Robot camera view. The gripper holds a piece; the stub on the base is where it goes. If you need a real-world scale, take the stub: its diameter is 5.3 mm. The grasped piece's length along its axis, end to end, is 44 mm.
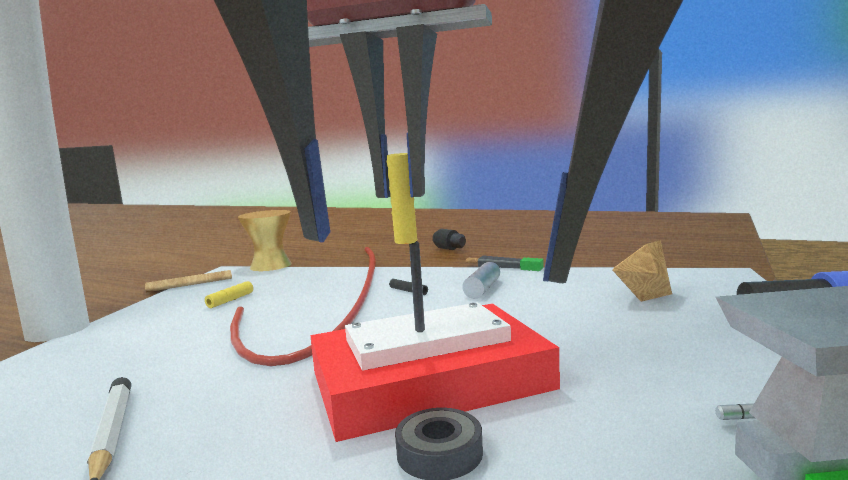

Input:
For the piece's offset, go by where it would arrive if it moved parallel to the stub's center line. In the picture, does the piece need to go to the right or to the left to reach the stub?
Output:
It needs to go to the right.
